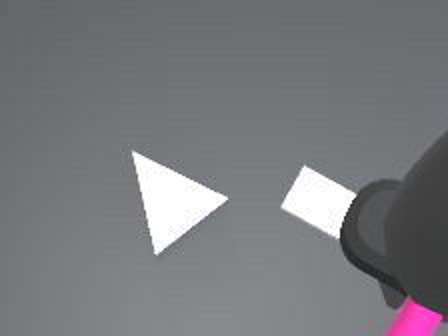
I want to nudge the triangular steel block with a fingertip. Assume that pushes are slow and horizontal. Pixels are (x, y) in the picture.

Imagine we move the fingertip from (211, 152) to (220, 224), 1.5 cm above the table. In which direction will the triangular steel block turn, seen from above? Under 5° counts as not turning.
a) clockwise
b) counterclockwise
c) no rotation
a
